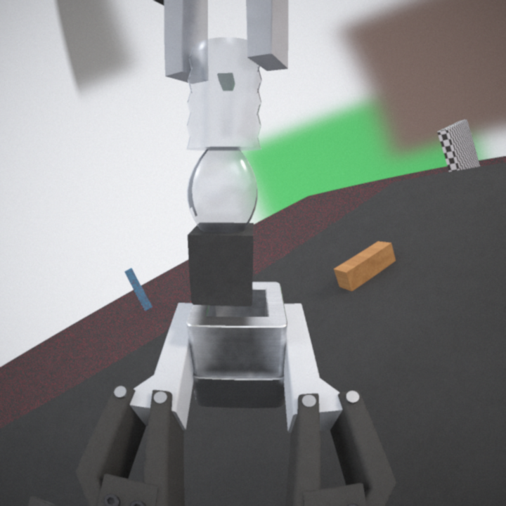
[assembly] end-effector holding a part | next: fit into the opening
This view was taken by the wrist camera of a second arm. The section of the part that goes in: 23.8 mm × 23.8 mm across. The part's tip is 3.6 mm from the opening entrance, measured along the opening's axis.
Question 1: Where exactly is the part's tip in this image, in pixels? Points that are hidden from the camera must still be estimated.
[224, 293]

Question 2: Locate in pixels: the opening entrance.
[238, 301]

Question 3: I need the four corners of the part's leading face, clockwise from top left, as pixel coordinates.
[202, 282], [251, 283], [250, 306], [193, 304]

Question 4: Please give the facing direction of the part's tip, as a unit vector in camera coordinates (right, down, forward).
[-0.02, 0.96, 0.28]

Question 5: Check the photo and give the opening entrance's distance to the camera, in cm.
12.2 cm

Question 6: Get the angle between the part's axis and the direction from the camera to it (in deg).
65

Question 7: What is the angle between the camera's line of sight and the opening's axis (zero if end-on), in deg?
60

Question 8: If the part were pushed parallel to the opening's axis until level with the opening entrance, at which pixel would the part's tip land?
[224, 300]

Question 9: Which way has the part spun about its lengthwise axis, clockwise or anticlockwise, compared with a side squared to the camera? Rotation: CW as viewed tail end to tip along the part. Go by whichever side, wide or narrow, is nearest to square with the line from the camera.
Clockwise

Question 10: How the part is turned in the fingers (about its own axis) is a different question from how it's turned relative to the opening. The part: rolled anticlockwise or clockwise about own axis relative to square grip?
Anticlockwise

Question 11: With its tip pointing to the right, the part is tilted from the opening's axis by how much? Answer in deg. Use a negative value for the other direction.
-1

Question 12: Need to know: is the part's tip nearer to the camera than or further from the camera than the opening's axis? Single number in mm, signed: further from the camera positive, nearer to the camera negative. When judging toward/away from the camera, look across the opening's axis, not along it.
0.6

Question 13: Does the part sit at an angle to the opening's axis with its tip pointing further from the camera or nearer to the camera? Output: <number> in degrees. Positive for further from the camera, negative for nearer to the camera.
-3

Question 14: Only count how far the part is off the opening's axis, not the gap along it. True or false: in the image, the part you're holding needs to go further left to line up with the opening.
False
